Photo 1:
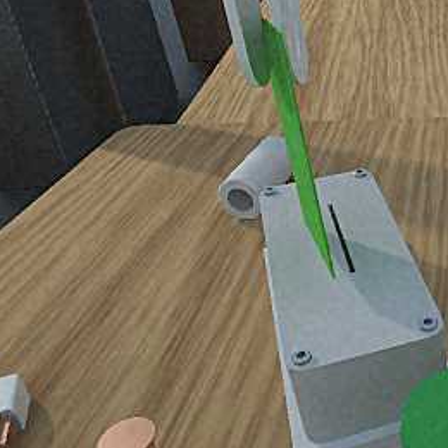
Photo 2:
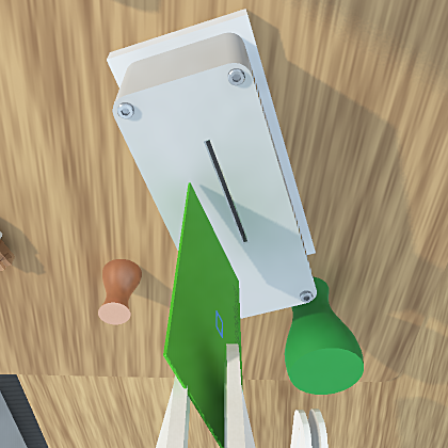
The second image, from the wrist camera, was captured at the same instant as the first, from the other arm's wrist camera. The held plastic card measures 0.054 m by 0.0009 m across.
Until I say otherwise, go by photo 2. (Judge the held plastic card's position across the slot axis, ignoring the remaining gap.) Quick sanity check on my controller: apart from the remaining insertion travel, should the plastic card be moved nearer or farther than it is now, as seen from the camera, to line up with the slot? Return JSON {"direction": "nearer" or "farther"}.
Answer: {"direction": "nearer"}

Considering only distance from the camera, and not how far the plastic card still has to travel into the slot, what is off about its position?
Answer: It is too far from the camera

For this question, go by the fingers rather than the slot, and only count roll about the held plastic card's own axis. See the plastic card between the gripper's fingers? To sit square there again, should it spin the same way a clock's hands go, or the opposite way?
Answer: It should spin the same way as a clock's hands, by 23.9°.

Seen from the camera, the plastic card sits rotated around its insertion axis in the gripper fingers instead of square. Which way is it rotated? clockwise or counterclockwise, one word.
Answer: counterclockwise

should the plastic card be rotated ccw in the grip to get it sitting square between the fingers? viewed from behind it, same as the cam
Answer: no

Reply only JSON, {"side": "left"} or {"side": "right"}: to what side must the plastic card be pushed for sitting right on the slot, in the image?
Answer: {"side": "right"}

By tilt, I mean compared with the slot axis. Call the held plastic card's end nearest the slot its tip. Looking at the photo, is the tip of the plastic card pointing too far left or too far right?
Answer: It's pointing too far right.

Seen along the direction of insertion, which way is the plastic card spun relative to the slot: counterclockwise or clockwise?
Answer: It's spun counterclockwise.

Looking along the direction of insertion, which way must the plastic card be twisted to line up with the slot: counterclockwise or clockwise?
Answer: clockwise

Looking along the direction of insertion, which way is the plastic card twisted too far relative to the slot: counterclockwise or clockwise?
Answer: counterclockwise

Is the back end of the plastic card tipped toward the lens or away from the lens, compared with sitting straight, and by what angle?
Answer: Toward the lens, 5.9°
